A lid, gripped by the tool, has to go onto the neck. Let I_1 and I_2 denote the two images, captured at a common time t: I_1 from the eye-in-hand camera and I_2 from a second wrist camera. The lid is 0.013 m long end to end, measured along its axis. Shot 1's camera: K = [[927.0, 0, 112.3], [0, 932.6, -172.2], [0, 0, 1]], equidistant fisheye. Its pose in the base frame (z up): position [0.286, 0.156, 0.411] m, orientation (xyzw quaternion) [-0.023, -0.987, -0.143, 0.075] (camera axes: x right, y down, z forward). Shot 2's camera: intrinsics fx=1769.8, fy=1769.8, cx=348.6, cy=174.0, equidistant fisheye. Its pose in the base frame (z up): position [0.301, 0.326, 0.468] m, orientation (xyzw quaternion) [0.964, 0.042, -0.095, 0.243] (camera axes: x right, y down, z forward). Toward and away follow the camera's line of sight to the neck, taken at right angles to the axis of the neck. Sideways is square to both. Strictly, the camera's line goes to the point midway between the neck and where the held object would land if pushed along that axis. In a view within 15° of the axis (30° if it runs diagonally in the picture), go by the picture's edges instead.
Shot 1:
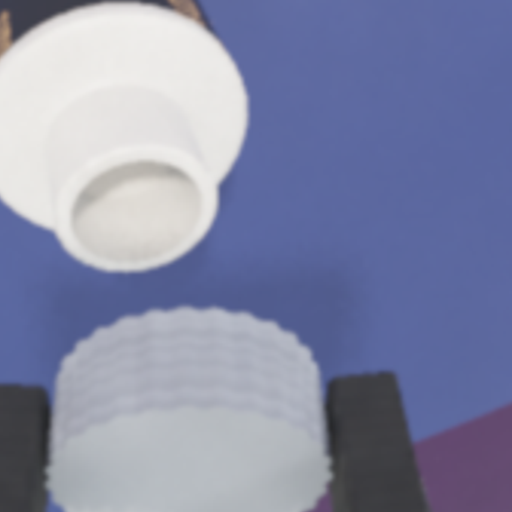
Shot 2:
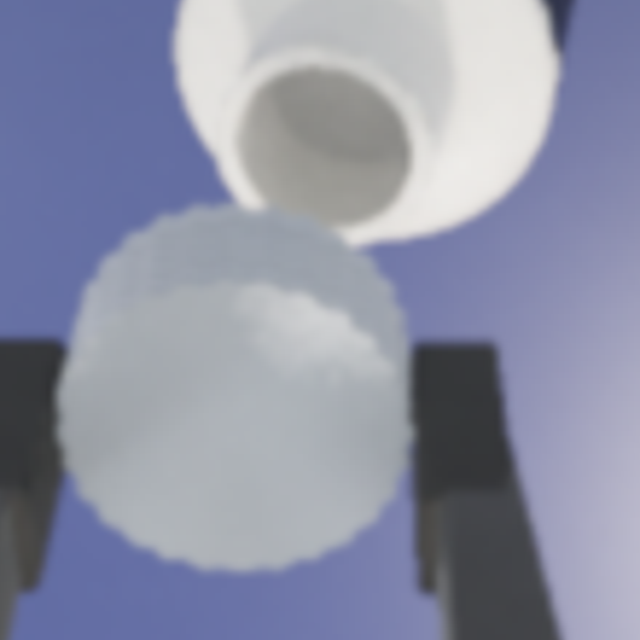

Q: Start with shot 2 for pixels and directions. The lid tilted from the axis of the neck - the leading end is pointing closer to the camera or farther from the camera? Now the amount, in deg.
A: 6° farther
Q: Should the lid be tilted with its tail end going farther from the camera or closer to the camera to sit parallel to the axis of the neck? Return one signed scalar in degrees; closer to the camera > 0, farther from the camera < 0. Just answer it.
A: -6
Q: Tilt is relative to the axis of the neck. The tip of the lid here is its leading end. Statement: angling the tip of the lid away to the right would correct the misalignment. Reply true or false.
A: true
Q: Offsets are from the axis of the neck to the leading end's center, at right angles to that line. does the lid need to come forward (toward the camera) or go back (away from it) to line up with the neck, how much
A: forward, 1.6 mm
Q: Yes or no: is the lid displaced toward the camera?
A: No
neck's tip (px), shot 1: [136, 213]
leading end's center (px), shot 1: [187, 391]
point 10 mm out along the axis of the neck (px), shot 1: [150, 260]
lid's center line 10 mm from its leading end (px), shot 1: [188, 464]
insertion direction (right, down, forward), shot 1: [-0.15, -0.28, 0.95]
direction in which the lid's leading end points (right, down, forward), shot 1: [0.05, -0.31, 0.95]
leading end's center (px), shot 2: [241, 349]
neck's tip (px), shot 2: [322, 149]
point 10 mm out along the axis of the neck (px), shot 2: [300, 195]
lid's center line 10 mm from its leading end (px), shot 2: [235, 414]
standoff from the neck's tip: 34.6 mm
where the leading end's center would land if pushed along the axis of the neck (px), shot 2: [326, 166]
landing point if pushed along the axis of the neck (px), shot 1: [133, 203]
